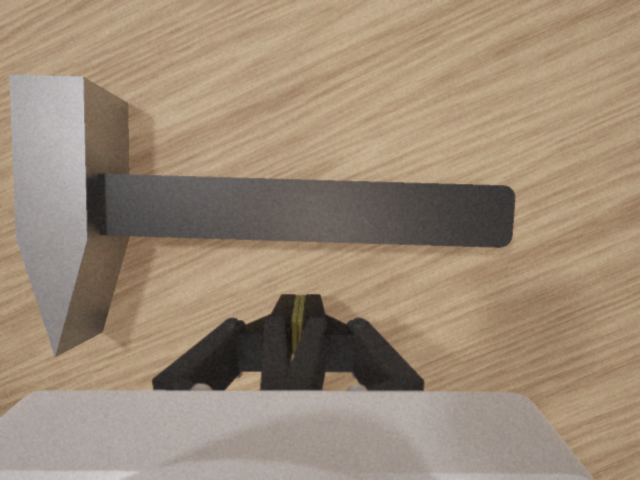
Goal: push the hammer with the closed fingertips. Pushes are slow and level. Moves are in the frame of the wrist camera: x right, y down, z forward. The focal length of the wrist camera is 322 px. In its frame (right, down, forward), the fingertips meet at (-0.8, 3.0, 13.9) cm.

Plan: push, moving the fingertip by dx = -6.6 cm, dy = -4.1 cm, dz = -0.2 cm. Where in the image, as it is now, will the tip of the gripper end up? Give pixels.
(145, 214)

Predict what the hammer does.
It slides, and turns counterclockwise by about 15° (seen from above).

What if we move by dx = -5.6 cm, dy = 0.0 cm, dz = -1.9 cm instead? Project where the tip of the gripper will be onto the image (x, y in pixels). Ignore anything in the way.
(149, 321)

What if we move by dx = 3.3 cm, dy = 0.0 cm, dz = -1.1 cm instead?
(381, 316)

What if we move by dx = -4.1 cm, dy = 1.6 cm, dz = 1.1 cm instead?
(214, 338)
